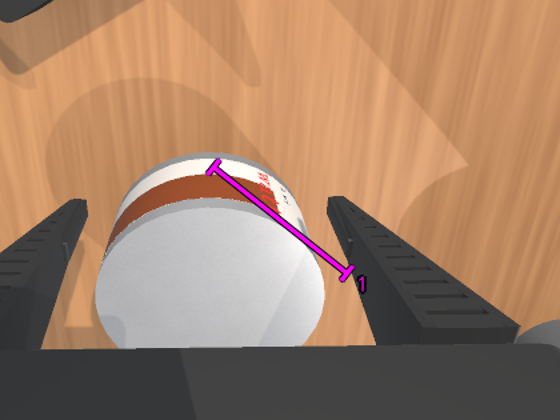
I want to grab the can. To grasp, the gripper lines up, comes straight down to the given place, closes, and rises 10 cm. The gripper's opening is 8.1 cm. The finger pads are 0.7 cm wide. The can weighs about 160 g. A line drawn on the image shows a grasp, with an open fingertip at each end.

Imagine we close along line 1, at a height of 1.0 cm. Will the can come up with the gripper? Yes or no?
No
